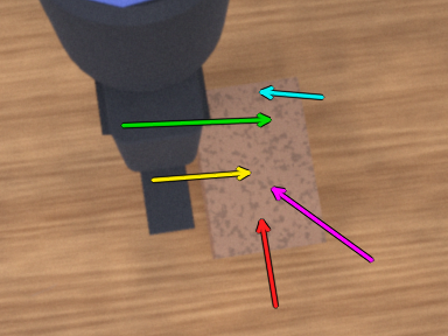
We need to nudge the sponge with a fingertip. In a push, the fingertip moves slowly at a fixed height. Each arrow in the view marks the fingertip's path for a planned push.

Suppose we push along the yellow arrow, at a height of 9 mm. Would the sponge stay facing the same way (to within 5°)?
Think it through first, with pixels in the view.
The push goes from (153, 180) to (248, 172).
In the view, it goes mostly right.
The center of mass is at (253, 170).
The push's line passes through the center of mass.
Pushing right, through the center of mass, slides it with almost no turn.
Answer: Yes
